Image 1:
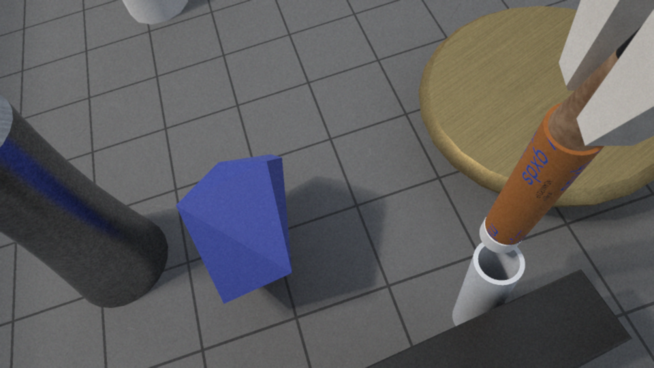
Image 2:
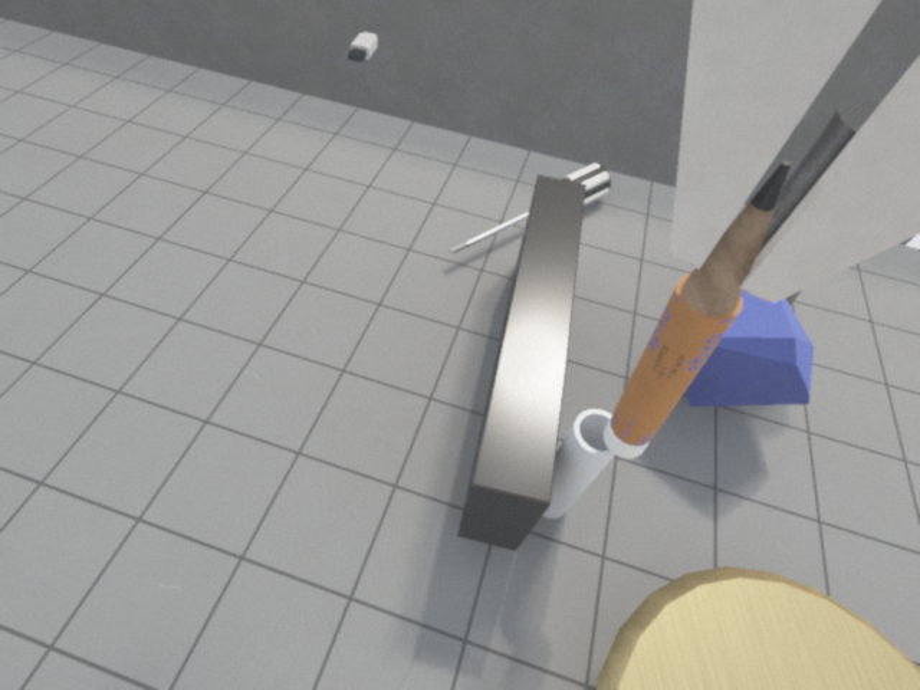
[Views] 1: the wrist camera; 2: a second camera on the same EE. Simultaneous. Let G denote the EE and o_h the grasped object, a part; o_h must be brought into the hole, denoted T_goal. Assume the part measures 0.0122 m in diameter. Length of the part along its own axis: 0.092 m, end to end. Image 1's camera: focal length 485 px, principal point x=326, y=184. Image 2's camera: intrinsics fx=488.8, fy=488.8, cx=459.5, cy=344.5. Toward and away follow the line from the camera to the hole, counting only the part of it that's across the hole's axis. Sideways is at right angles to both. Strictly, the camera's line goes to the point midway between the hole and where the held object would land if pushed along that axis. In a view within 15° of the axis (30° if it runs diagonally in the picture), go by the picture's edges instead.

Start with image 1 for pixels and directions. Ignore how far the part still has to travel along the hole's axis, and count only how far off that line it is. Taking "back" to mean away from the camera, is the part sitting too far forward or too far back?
too far back
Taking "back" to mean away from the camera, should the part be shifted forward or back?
forward
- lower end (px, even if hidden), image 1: x=498, y=235
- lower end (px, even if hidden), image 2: x=623, y=440
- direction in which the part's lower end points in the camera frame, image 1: [0.08, 0.42, 0.90]
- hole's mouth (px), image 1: x=498, y=261
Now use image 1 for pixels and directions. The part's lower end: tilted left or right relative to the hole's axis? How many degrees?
left, 4°
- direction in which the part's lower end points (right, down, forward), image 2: [0.02, 0.59, 0.81]
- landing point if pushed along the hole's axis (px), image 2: x=619, y=445
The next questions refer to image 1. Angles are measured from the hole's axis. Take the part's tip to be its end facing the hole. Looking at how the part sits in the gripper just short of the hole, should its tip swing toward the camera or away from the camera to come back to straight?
Its tip should swing 3° toward the camera.
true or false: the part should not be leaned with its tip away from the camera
true
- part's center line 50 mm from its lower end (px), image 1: x=552, y=160
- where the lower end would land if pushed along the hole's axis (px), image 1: x=496, y=240
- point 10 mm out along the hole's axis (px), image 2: x=610, y=417
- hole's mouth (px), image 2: x=599, y=431
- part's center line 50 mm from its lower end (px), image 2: x=683, y=339
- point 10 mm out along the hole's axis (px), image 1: x=505, y=248
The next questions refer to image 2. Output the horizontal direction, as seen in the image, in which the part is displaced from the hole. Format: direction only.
right
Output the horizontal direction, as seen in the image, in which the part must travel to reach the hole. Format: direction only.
left
